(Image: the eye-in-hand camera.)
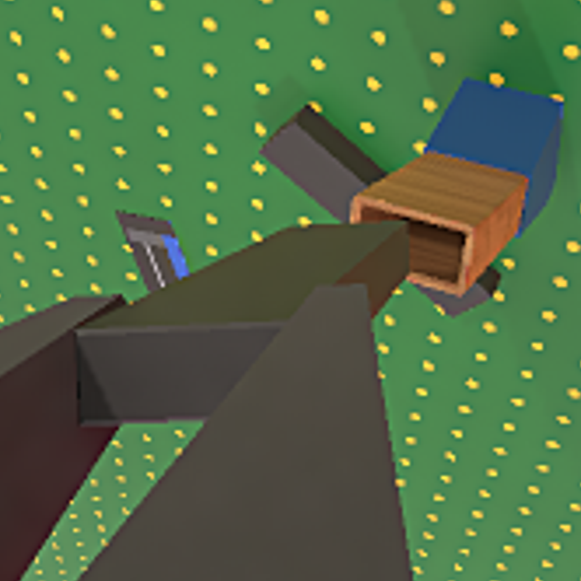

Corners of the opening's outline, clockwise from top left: (360,205), (466,233), (456,285), (351,256)
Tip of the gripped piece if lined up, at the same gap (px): (357,288)
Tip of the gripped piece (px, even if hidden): (350,248)
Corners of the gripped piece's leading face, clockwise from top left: (293,227), (405,222), (407,269), (296,274)

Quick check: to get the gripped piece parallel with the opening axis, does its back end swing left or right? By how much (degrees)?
12° left

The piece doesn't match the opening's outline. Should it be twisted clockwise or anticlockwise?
clockwise

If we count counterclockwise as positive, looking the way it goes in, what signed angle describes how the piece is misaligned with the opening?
15°
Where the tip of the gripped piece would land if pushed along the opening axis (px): (402,210)
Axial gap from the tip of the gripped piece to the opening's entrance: 36.5 mm

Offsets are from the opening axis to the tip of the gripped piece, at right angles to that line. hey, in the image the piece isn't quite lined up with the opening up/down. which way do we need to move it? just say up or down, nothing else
down
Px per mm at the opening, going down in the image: 3.5
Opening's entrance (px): (408,245)

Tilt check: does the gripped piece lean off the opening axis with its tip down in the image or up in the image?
Down
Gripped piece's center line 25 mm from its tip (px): (328,265)
